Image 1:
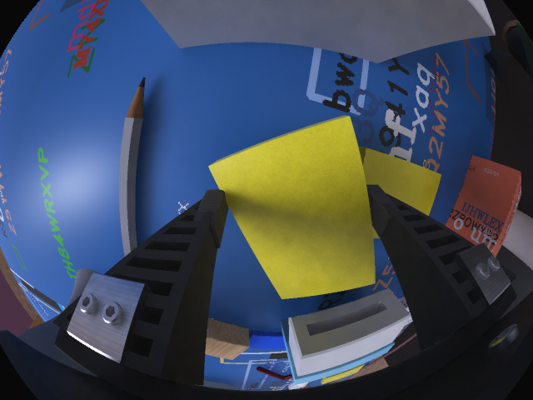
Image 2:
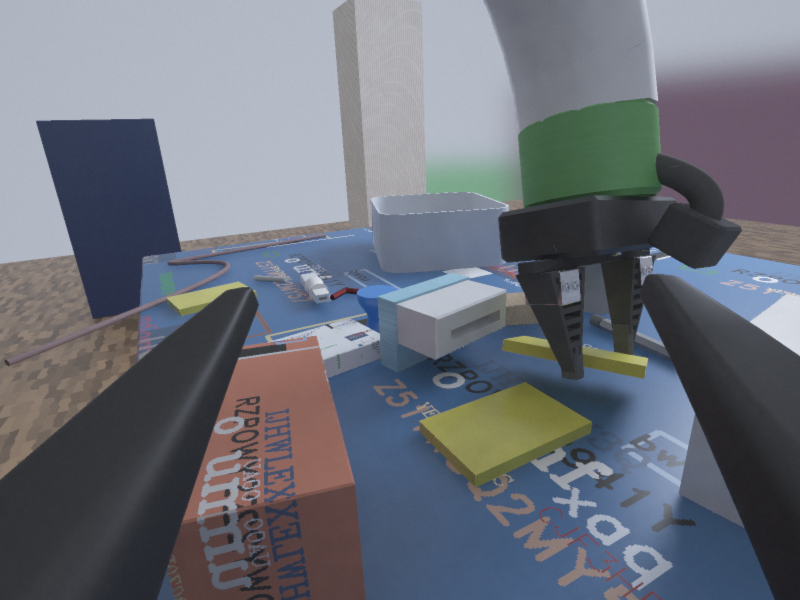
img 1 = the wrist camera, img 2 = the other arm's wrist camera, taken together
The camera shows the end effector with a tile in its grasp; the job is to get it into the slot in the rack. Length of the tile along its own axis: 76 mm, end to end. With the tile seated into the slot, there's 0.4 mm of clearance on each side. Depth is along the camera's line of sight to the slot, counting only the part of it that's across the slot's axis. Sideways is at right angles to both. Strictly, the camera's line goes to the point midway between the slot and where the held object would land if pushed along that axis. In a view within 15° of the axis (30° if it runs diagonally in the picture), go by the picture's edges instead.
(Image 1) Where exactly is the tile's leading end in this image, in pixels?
(327, 288)
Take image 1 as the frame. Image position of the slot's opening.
(349, 318)
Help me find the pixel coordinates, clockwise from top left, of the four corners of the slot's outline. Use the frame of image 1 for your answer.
(306, 324), (381, 300), (387, 309), (309, 335)
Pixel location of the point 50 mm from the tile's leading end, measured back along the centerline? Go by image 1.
(299, 206)
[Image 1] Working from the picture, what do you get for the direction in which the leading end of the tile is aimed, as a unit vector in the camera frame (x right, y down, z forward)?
[0.37, 0.85, 0.38]
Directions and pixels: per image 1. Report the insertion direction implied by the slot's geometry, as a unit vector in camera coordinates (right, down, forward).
[0.07, 0.93, 0.37]
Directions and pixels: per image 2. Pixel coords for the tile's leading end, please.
(513, 342)
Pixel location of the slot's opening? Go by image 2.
(476, 324)
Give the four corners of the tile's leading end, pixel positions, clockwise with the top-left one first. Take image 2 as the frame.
(503, 339), (524, 335), (522, 345), (501, 350)
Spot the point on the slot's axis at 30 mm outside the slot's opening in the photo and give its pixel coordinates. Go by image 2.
(515, 337)
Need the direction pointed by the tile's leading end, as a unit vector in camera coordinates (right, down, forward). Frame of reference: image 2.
[-0.86, -0.14, 0.49]
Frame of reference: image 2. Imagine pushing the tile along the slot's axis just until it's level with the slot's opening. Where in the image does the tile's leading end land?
(488, 333)
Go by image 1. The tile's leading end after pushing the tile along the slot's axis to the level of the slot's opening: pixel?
(323, 311)
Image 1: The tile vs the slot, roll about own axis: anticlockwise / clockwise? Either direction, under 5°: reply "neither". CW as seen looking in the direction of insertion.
clockwise
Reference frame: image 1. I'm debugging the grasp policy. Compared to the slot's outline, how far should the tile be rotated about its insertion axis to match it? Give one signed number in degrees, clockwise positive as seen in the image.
-20°
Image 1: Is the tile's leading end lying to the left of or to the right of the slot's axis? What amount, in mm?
left, 16.2 mm
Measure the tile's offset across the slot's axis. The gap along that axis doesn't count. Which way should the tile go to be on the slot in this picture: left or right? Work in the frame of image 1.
right
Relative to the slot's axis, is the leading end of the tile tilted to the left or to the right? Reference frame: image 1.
right
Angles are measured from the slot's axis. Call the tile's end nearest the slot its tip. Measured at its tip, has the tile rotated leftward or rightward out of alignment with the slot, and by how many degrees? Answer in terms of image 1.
Rightward, 14°
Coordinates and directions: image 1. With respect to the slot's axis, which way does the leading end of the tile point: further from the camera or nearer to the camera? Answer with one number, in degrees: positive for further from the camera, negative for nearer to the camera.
10
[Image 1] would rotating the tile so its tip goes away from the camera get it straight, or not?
no
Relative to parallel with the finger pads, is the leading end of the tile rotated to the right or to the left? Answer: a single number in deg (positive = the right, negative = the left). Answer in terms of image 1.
20
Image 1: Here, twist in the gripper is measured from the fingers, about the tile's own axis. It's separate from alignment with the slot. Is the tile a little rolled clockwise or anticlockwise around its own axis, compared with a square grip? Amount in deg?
clockwise, 13°
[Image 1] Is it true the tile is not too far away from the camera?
No
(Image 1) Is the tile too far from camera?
Yes
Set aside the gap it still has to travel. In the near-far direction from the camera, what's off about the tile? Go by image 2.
It's too far from the camera.
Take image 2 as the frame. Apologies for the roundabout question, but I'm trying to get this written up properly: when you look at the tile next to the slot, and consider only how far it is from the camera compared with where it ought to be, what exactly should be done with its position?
Move it closer to the camera
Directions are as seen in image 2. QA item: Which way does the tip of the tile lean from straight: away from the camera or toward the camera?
The tip leans 16° toward the camera.
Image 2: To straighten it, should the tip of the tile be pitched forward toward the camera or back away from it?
The tip should be pitched back away from the camera.
